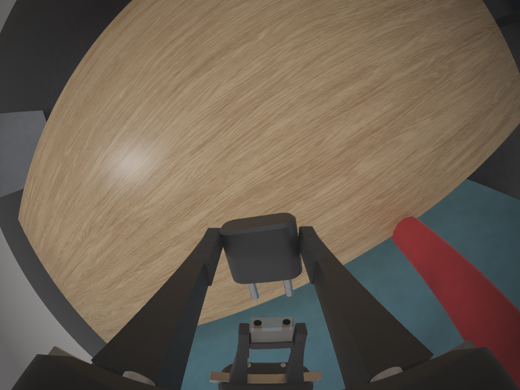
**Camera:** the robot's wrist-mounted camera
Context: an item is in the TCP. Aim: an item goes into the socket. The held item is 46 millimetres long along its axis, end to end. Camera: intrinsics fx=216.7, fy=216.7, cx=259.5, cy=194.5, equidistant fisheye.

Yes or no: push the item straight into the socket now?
No. Tilt the item's rear end 10° to the right, pivoting on its tip. Twist it 6° anticlockwise, as seen from its rear end. Move the item 7 mm away from the viewer. Then slide it straight in.
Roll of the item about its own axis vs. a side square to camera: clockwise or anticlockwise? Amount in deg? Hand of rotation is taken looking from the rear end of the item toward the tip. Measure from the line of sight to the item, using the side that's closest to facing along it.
Clockwise, 11°
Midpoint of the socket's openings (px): [272, 322]
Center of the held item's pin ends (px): [272, 296]
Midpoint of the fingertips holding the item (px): [260, 237]
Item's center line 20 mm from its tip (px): [266, 267]
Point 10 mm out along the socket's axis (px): [272, 312]
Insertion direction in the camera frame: [0.01, 0.96, 0.27]
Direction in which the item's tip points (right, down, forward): [0.19, 0.95, 0.25]
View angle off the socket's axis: 41°
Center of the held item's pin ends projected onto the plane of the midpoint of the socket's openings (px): [271, 330]
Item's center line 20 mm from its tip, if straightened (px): [272, 267]
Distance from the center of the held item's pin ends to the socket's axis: 7 mm
